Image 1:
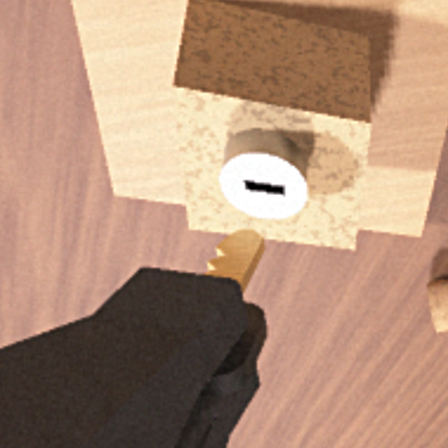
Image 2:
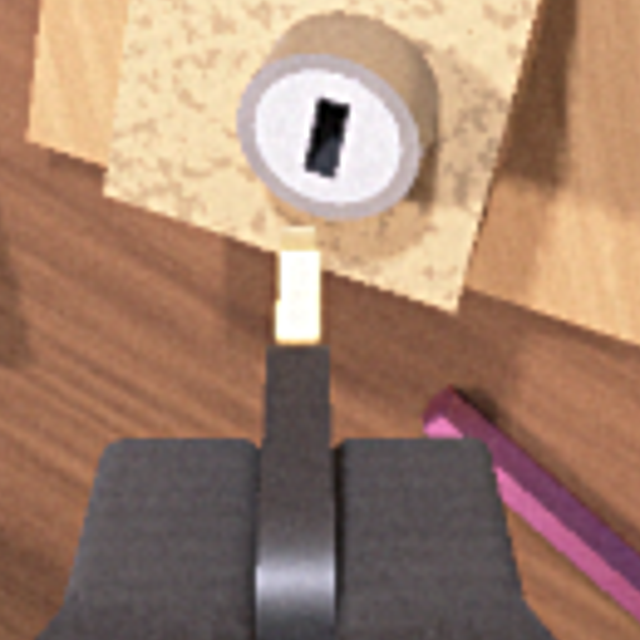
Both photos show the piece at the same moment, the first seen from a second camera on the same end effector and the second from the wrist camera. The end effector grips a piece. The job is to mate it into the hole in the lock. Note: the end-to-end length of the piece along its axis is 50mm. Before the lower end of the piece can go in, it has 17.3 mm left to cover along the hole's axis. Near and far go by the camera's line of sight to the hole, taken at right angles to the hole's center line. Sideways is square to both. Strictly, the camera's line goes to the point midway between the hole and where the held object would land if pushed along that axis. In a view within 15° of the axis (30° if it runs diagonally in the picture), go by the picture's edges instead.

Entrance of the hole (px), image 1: (264, 187)
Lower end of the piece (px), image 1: (247, 234)
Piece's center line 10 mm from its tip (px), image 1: (234, 258)
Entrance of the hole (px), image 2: (326, 138)
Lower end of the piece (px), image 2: (298, 238)
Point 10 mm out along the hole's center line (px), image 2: (293, 200)
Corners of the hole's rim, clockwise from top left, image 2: (317, 94), (351, 105), (335, 181), (302, 170)
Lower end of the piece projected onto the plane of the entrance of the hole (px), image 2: (356, 125)
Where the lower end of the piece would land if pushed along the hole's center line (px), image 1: (252, 177)
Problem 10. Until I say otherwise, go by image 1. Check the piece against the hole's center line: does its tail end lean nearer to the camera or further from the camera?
Nearer
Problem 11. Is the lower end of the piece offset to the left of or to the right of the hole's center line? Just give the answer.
Left
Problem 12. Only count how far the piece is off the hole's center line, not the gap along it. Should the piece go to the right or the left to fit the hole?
It should go to the right.
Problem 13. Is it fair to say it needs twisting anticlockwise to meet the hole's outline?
No
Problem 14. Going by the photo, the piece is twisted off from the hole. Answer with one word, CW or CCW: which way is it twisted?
CCW
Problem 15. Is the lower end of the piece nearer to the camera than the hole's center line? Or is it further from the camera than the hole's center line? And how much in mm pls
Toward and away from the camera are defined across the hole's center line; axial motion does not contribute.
2 mm nearer
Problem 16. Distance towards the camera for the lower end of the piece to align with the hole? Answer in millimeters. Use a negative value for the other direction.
-2
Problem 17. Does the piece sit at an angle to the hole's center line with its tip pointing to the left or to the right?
Right
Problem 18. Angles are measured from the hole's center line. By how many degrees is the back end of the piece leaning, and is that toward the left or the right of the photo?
11°, toward the left.
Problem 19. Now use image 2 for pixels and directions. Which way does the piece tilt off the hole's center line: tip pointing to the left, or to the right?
Left
